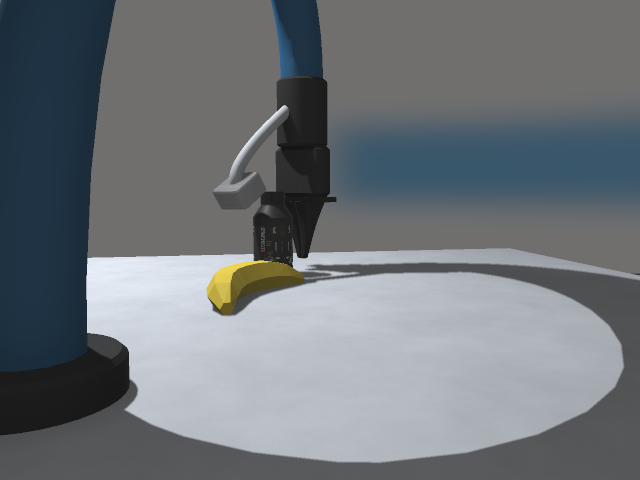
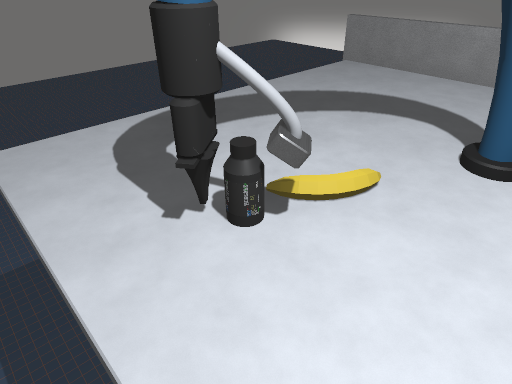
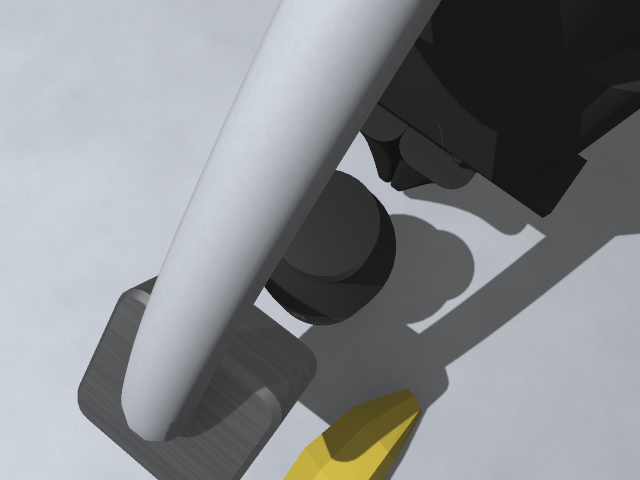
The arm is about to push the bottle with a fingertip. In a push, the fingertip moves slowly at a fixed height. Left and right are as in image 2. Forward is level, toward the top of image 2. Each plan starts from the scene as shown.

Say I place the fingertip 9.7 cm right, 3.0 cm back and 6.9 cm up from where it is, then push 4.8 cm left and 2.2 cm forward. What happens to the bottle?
It starts to tip over.

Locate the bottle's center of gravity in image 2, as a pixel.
[244, 185]

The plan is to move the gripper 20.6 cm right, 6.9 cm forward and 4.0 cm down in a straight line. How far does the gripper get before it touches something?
About 1.6 cm

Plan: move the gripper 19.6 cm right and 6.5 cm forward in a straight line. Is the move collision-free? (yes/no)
no
